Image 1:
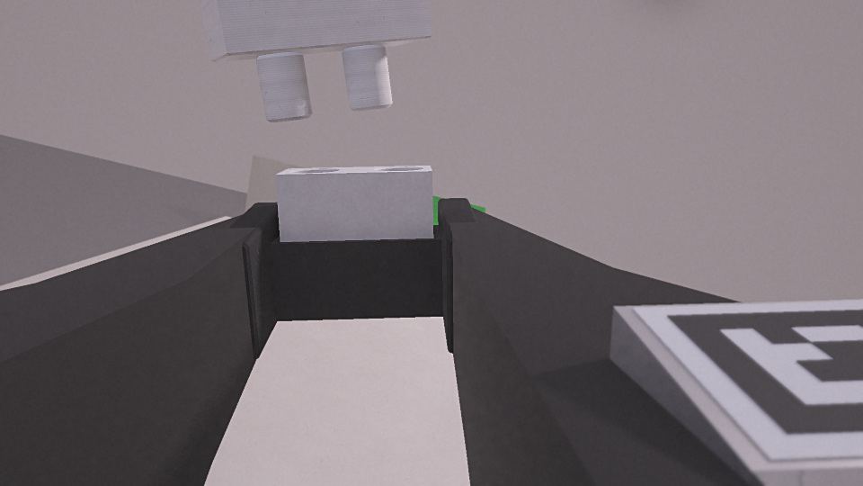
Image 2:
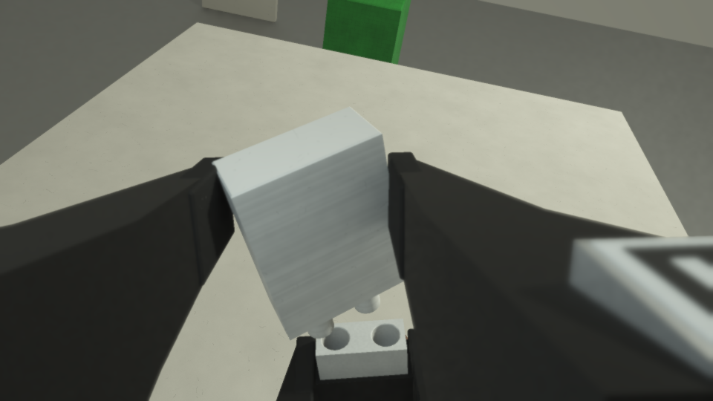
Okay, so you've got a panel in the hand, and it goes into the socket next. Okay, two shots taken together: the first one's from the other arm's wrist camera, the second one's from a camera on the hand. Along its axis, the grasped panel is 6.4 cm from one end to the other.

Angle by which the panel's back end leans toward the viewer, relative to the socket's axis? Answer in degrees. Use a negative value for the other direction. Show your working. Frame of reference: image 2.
If it were straight, the panel would be seen about 42° from end-on
It's seen about 39° from end-on
Its back end leans 42 - 39 = 3° toward the viewer, so its leading end points away from the viewer
=> 3
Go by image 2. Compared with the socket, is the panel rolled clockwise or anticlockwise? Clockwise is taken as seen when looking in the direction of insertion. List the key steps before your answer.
Across its leading end, its midline runs from (309, 334) to (378, 298)
Matched to the socket, that would run from (306, 321) to (383, 310)
So it's rolled about 25° anticlockwise
=> anticlockwise
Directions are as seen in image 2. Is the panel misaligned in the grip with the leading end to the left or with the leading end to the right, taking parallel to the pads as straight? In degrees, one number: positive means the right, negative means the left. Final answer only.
9
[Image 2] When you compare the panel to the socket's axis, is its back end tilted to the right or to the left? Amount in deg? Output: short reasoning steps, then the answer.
Leading end at (344, 316)
50 mm back along its center line: (309, 193)
If it were straight, that would be at (327, 184)
The difference has a component of 19.1 px to the left
At about 3.92 px/mm, that's 19.1 / 3.92 = 4.9 mm
Its back end leans asin(4.9 / 50) = 6° that way, so its leading end points to the right
=> 6 degrees left
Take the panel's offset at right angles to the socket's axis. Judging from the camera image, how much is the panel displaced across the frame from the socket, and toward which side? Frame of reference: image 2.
4.3 mm toward the left
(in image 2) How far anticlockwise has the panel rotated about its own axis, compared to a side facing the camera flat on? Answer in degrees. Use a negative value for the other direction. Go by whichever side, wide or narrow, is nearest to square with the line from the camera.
13
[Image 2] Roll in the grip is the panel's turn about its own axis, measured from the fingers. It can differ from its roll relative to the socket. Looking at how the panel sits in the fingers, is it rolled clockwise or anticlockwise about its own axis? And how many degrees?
26 degrees anticlockwise
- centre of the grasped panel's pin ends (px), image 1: (331, 114)
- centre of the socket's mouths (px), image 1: (356, 169)
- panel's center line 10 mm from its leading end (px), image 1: (323, 60)
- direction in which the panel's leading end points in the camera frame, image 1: [0.11, 0.96, 0.26]
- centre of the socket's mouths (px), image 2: (360, 336)
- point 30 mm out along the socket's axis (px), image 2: (353, 269)
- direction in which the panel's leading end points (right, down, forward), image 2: [0.17, 0.76, 0.62]
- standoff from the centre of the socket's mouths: 10.7 mm
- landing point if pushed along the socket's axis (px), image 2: (347, 338)
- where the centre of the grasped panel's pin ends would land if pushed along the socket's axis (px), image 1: (334, 170)
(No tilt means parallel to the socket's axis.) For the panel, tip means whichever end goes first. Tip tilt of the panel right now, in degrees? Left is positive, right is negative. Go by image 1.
-6°
